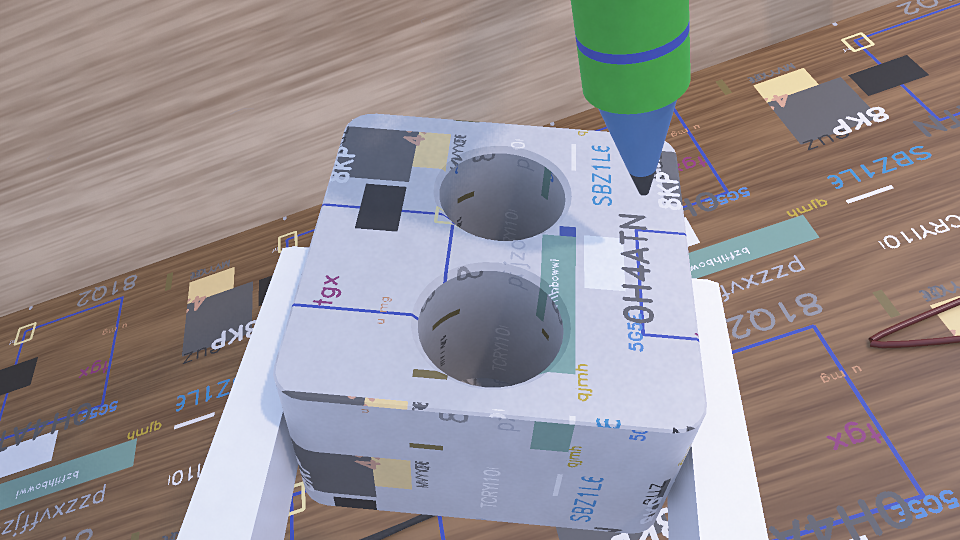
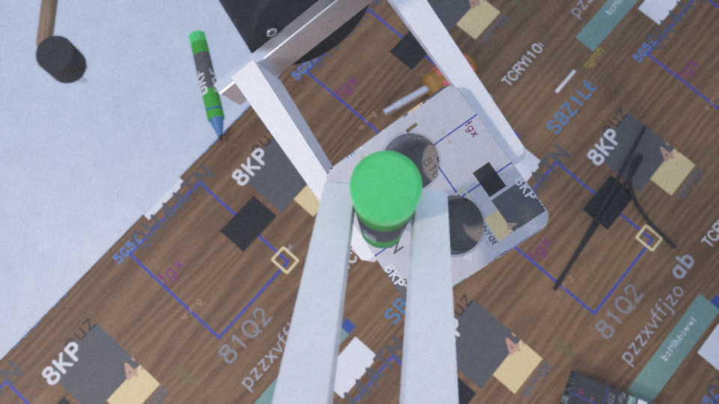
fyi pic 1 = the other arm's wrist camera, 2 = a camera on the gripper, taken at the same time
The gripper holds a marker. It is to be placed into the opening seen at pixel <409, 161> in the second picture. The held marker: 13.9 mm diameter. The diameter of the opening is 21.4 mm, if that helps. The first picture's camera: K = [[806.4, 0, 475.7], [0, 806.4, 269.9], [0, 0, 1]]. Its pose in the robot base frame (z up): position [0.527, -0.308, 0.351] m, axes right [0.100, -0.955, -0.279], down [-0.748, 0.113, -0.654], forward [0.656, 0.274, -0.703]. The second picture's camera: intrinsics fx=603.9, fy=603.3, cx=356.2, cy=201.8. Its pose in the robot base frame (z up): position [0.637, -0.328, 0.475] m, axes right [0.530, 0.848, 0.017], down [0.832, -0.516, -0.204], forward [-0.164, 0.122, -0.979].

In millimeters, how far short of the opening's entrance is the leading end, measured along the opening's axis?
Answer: 12.4 mm
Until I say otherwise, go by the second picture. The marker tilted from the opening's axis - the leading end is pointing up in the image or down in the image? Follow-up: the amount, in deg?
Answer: 6 degrees down
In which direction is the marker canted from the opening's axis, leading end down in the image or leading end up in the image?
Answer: Down
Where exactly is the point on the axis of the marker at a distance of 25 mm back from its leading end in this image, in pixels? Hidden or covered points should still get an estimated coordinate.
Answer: [382, 224]
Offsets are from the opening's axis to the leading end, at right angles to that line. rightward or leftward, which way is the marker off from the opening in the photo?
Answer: leftward
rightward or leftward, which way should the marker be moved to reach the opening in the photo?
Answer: rightward
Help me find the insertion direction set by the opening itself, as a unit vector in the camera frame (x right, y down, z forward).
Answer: [0.25, 0.03, 0.97]
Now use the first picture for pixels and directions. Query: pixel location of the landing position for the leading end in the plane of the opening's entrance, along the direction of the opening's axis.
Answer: [629, 249]
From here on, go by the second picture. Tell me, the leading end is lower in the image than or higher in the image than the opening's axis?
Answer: Lower
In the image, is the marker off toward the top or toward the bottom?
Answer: Bottom
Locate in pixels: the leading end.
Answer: [381, 232]
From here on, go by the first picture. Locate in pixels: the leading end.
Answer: [644, 192]
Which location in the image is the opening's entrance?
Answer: [491, 321]
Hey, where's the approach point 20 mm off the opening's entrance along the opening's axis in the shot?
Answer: [498, 226]
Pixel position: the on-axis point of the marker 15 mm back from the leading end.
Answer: [637, 108]
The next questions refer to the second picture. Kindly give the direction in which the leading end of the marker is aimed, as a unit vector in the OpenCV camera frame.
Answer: [0.03, 0.14, 0.99]
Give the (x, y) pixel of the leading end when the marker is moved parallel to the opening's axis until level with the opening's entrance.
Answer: [388, 231]
